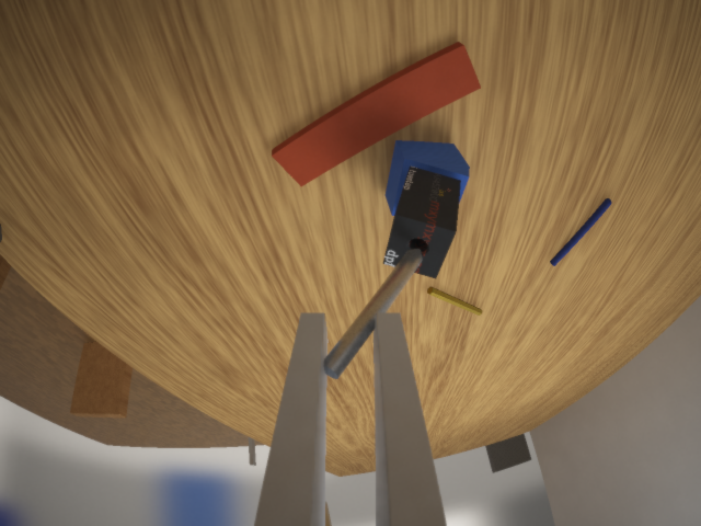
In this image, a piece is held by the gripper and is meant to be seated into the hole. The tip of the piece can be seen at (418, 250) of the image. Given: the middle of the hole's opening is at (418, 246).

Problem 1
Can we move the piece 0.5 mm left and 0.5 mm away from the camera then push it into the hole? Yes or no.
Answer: No. Tilt the piece's back end 17° right, pivoting on its tip. Then make that move, and guide it straight in.
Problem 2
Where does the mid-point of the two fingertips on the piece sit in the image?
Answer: (350, 325)
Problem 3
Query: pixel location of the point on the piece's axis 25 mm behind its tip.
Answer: (384, 297)
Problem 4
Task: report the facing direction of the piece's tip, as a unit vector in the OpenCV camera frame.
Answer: [0.55, -0.62, 0.56]
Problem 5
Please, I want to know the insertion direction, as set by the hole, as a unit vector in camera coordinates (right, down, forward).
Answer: [0.29, -0.71, 0.64]
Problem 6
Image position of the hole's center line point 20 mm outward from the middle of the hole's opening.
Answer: (408, 288)
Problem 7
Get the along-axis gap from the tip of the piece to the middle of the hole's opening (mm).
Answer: 2.1
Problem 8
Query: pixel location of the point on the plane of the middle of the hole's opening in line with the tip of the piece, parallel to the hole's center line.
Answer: (419, 246)
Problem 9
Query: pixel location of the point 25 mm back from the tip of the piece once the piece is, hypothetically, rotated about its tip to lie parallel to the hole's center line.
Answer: (406, 304)
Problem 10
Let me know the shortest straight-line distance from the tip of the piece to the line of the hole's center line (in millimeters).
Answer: 0.8
